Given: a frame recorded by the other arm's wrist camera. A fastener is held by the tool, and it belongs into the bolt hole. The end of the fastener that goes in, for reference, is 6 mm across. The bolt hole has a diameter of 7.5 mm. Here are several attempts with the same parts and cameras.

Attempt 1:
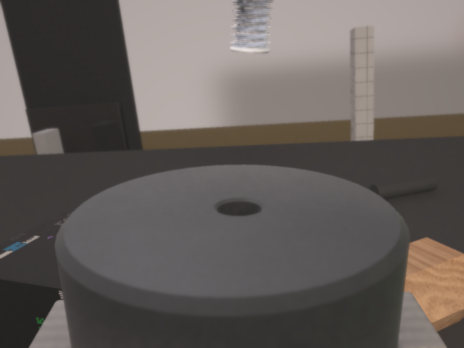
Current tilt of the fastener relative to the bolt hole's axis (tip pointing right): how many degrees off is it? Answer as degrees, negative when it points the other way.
-4
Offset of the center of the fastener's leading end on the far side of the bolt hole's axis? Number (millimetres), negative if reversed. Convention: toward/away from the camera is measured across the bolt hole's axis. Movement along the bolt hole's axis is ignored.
-1.2
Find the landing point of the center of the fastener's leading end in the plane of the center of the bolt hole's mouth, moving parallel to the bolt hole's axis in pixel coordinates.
(251, 208)

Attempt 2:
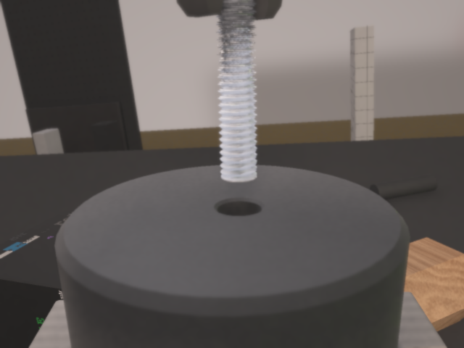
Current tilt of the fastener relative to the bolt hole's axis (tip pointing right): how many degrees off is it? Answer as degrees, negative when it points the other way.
0
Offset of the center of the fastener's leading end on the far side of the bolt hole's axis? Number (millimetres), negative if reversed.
0.0
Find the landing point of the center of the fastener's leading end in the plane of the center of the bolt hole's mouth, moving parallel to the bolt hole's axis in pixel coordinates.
(239, 206)

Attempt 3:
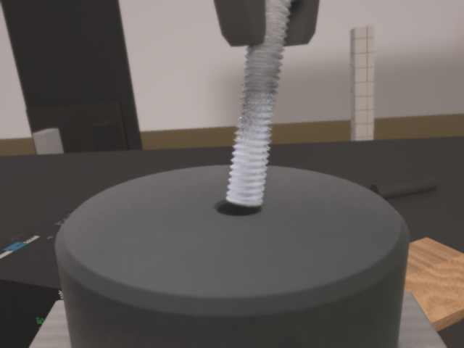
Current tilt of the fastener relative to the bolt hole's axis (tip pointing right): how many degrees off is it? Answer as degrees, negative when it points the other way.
-9
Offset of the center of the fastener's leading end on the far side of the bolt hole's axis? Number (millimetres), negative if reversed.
-2.1
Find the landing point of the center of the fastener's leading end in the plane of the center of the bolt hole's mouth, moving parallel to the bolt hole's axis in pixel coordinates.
(244, 211)

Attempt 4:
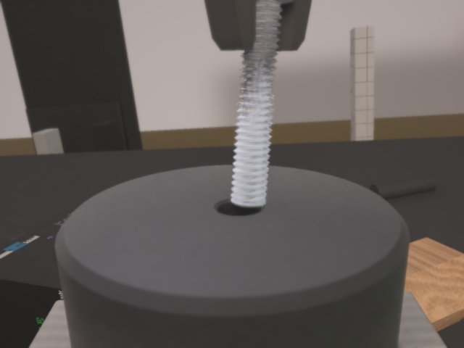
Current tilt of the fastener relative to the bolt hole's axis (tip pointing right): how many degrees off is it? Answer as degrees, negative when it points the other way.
-5
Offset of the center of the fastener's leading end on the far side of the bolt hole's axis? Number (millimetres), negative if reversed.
0.4
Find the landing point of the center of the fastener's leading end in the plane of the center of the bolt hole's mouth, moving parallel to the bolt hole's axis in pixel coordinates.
(248, 205)

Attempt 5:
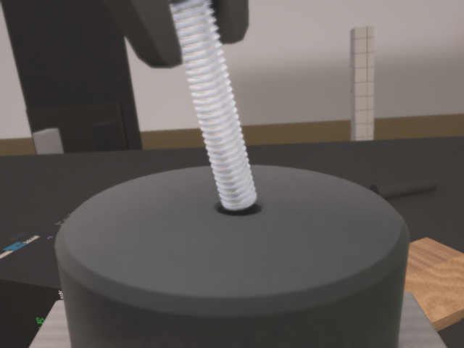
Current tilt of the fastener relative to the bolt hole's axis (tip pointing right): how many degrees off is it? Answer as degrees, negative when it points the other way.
11
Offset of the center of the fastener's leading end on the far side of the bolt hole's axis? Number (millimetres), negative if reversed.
0.1
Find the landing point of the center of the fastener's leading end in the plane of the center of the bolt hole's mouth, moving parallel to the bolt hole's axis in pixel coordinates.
(239, 206)

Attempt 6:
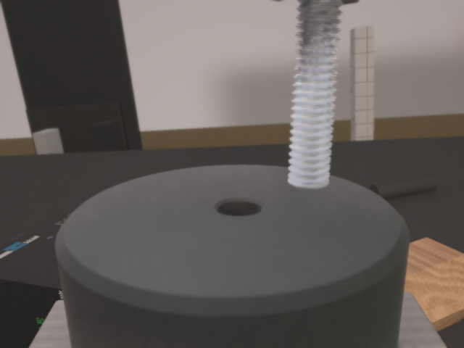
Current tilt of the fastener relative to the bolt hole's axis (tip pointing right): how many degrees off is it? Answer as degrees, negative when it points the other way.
-2
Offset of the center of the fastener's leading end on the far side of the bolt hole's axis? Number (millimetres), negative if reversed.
-6.1
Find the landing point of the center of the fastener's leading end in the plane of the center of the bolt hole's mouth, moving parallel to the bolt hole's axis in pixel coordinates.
(306, 222)

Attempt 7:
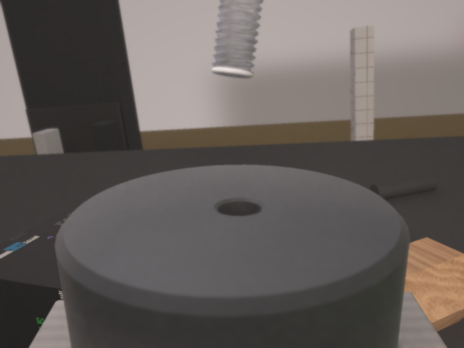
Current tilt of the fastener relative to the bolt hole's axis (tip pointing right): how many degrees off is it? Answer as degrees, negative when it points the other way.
-8
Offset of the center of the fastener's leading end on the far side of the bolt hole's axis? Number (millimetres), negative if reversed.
-5.1
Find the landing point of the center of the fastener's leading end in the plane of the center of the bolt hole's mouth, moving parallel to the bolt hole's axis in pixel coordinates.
(235, 218)

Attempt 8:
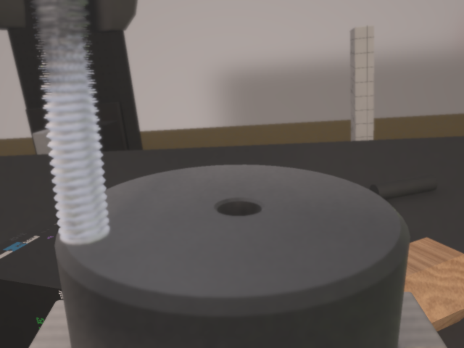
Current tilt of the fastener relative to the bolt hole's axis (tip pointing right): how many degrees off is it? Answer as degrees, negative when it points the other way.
-1
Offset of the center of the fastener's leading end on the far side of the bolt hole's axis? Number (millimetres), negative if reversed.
-12.6
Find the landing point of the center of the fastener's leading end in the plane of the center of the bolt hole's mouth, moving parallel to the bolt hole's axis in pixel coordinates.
(88, 255)
